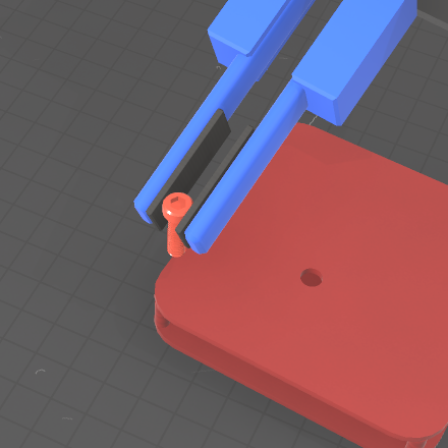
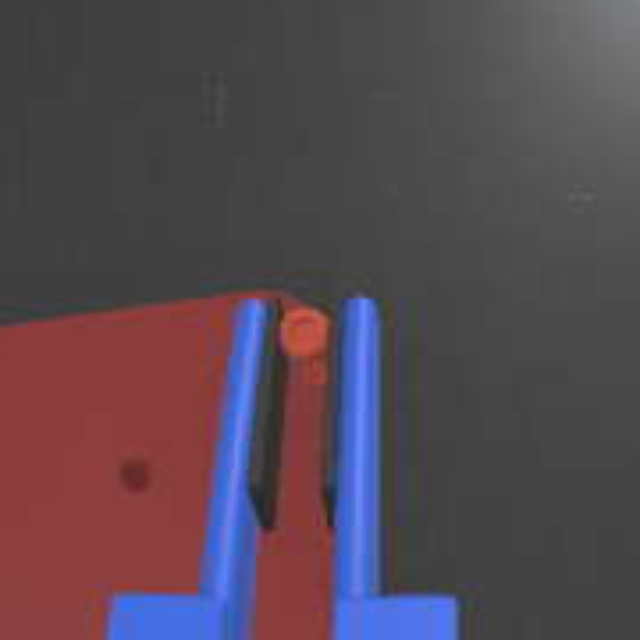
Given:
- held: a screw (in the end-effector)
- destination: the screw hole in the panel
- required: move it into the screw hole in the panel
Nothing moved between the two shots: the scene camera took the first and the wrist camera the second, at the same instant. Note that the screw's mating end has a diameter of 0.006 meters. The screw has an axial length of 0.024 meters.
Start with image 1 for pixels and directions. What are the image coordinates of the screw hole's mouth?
(311, 277)

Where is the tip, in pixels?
(176, 250)

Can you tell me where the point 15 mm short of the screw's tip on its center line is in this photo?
(177, 221)

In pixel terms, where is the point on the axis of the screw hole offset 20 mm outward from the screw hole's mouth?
(319, 239)

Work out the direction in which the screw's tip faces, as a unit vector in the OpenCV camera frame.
[0.00, 0.56, 0.83]

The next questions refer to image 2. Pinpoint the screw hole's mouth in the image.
(135, 475)

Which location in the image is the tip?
(318, 371)

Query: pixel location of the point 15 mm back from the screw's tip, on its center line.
(309, 347)

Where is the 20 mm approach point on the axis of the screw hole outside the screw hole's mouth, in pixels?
(100, 456)

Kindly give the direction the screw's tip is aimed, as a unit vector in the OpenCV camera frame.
[-0.01, 0.30, 0.95]

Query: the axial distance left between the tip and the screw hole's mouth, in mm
4.3

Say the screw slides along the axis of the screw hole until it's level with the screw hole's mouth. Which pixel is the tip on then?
(321, 377)

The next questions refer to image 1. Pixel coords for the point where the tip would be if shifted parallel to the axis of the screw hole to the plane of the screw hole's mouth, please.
(176, 257)

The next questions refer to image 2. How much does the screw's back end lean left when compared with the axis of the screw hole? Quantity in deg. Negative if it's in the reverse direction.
0

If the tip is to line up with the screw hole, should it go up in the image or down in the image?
Down

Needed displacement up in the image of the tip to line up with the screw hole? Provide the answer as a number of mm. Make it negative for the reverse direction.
-21.1

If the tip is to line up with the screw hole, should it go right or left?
Left

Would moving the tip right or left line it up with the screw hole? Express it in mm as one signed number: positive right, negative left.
-37.9

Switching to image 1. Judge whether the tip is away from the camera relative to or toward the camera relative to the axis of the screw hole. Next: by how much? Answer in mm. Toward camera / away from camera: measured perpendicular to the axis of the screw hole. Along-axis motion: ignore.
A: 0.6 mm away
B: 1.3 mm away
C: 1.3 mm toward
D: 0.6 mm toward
B

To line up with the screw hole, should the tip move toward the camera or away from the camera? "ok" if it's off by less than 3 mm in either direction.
ok
